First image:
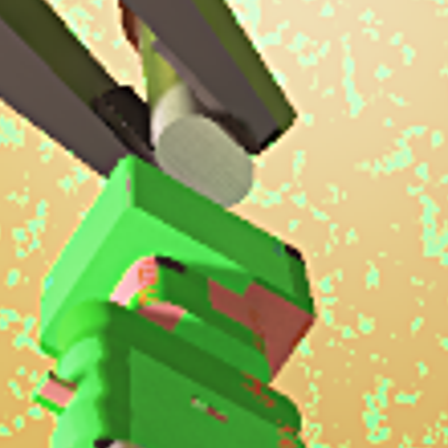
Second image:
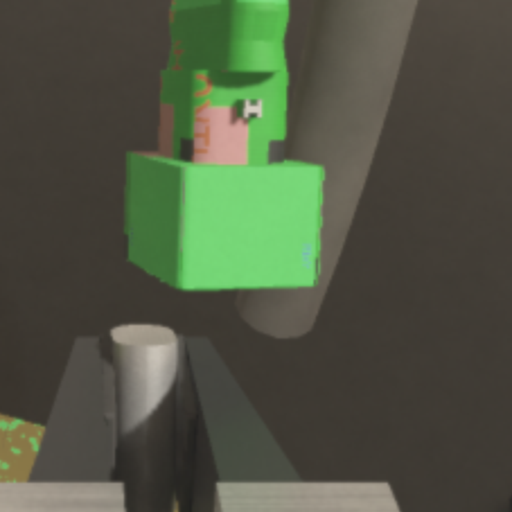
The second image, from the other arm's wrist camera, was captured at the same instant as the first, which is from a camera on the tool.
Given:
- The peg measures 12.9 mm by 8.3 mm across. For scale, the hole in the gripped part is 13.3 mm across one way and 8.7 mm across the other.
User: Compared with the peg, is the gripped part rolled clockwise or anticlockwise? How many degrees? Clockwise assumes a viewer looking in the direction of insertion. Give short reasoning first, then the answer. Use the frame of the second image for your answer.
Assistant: Across its leading end, its midline runs from (147,272) to (281,269)
Matched to the peg, that would run from (143,269) to (286,272)
So it's rolled about 14° anticlockwise
=> anticlockwise, 14°
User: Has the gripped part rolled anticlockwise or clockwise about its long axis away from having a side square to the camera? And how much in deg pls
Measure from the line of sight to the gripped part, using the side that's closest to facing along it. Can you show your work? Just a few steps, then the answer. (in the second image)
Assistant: Across its leading end, its midline runs from (147,272) to (281,269)
Square to the camera, that would run from (143,267) to (288,274)
So it's rolled about 22° anticlockwise
=> anticlockwise, 22°
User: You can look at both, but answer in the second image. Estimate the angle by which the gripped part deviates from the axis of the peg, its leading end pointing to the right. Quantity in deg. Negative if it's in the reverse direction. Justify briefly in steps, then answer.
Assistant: Leading end at (215,271)
30 mm back along its center line: (223,48)
If it were straight, that would be at (217,48)
The difference has a component of 5.5 px to the right
At about 7.58 px/mm, that's 5.5 / 7.58 = 0.7 mm
Its rear end leans asin(0.7 / 30) = 1° that way, so its leading end points to the left
=> -1
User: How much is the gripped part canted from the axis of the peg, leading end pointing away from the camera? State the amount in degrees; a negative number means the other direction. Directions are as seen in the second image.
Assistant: 1
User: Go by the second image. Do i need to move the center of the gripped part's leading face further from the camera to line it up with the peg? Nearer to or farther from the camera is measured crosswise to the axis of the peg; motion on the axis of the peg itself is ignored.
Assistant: no
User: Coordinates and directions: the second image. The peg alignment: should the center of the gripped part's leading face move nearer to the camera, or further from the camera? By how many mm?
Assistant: nearer, 5.2 mm
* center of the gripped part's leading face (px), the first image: (172,271)
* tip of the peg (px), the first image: (205,163)
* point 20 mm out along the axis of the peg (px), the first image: (220,231)
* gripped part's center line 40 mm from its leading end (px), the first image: (184,444)
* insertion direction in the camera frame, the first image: [-0.02, -0.42, 0.91]
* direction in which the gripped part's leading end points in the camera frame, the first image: [0.01, -0.42, 0.91]
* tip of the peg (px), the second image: (143,335)
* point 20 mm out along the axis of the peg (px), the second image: (144,184)
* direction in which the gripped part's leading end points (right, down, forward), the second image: [-0.02, 0.99, 0.11]
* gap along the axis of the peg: 7.9 mm
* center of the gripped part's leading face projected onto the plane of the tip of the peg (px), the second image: (214,328)
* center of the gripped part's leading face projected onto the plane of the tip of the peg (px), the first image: (168,243)
